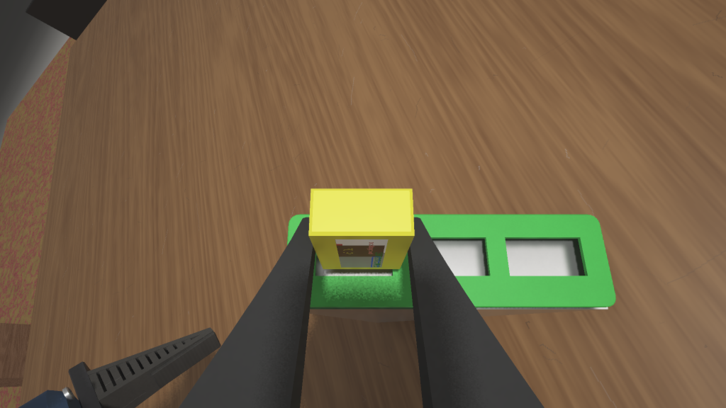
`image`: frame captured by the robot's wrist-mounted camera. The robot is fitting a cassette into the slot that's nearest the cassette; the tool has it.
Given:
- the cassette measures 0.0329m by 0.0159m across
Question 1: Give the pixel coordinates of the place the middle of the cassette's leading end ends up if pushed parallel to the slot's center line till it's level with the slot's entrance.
(361, 256)

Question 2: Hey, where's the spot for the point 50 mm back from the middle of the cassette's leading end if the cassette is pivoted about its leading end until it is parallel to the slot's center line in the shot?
(361, 212)

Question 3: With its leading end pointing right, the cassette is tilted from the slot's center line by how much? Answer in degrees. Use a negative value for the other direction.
0

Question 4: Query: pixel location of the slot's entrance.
(354, 256)

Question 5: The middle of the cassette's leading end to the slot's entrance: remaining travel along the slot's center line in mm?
Hard to tell from nearly end-on: probably 0 to 13 mm. A side view would help.

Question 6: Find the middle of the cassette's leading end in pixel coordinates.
(361, 251)

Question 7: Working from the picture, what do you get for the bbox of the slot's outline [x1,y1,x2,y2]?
[315, 237, 392, 275]

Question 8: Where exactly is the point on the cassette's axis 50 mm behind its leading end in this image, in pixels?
(361, 213)

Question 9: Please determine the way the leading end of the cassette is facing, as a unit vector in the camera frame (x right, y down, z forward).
[0.00, 0.35, 0.94]

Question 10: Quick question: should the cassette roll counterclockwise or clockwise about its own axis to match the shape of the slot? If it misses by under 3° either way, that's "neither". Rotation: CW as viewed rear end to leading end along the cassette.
neither
